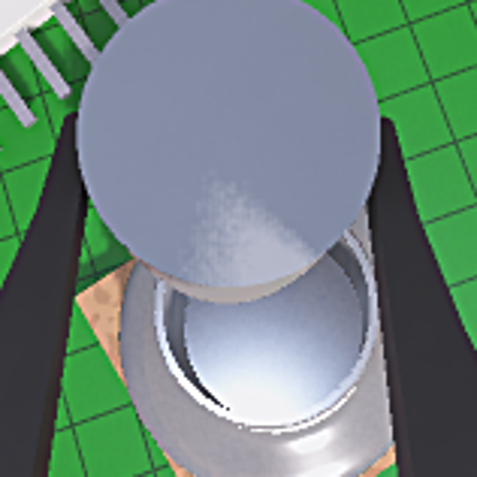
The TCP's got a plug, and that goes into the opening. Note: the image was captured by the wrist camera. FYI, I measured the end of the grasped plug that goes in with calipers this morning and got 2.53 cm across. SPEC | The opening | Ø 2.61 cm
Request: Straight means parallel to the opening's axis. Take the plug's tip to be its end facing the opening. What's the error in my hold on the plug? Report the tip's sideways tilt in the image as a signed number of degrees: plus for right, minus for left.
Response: -3°
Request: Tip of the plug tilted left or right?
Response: Left
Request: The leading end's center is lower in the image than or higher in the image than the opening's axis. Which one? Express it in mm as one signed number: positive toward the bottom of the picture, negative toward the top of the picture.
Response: -9.3
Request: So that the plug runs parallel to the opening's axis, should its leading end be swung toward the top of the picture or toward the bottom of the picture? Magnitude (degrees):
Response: 0°
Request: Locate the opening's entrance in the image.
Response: (266, 306)
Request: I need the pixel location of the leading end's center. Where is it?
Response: (228, 192)
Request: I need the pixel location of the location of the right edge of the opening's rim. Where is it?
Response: (370, 306)
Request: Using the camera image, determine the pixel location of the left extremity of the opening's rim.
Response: (162, 306)
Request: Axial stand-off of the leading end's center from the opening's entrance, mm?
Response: Unclear from nearly end-on: about 20 to 41 mm. A side view would settle it.
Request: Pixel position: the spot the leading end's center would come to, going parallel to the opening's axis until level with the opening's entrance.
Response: (241, 230)
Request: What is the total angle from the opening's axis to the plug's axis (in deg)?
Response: 3°
